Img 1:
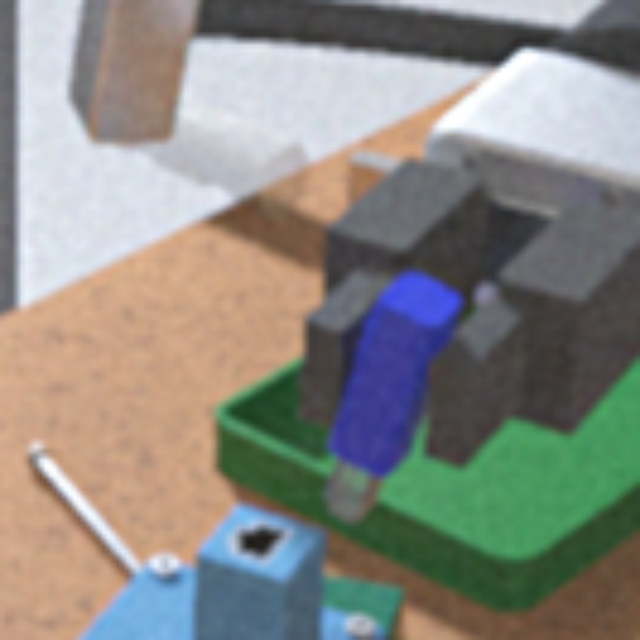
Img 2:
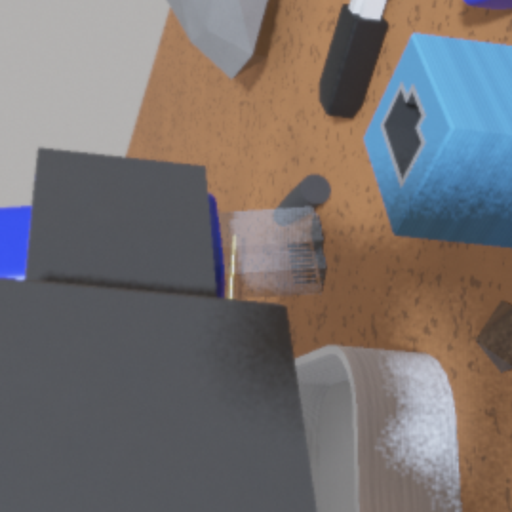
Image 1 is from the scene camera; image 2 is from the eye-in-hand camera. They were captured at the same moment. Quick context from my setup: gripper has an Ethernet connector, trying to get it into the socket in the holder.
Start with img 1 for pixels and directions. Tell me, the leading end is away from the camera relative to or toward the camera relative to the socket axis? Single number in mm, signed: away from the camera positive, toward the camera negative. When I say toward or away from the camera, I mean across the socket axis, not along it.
2.6
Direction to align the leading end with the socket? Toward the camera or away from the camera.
Toward
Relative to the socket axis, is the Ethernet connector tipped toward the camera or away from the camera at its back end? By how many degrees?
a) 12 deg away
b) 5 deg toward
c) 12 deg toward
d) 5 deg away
b
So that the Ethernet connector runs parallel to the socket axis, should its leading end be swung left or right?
Right
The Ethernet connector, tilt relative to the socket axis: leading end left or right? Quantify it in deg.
Left, 13 deg
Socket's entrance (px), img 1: (261, 541)
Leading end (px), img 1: (351, 504)
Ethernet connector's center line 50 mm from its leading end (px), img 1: (415, 318)
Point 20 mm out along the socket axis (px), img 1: (264, 462)
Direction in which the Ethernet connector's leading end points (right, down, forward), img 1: [-0.21, 0.86, 0.46]
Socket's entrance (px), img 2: (401, 133)
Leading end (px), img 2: (318, 249)
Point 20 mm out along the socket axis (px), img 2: (270, 118)
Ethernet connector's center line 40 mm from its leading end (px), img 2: (56, 266)
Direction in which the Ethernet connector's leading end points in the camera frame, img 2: [1.00, -0.07, -0.05]
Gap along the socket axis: 9.1 mm
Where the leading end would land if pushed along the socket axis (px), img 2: (375, 255)
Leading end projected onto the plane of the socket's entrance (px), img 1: (350, 540)
